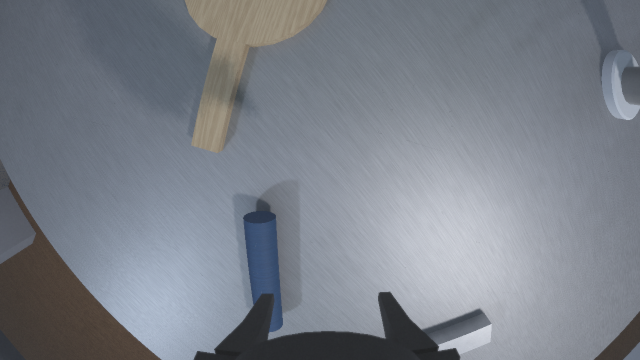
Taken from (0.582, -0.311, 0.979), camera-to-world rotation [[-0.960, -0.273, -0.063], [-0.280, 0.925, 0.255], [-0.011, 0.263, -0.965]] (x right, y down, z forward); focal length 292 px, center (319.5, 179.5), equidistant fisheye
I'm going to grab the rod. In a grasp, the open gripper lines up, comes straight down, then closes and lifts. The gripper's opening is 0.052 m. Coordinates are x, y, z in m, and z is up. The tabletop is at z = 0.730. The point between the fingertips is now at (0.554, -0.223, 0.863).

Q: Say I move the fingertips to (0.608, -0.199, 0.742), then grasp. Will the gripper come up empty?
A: No.

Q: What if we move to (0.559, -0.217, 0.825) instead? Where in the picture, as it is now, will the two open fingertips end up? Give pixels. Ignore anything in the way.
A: (273, 265) and (356, 264)

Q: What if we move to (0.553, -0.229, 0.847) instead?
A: (283, 272) and (380, 270)

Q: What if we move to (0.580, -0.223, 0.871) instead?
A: (221, 292) and (330, 295)

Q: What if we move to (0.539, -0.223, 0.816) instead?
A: (307, 257) and (387, 255)
